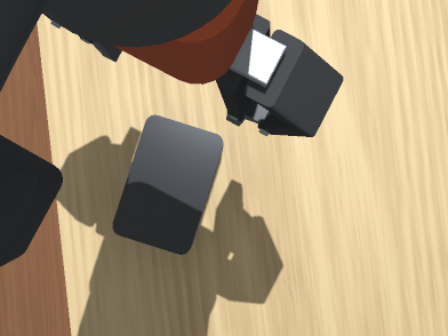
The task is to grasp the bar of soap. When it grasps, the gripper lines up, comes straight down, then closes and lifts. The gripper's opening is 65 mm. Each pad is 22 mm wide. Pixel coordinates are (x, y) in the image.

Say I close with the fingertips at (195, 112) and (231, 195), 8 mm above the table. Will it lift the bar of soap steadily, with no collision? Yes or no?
No
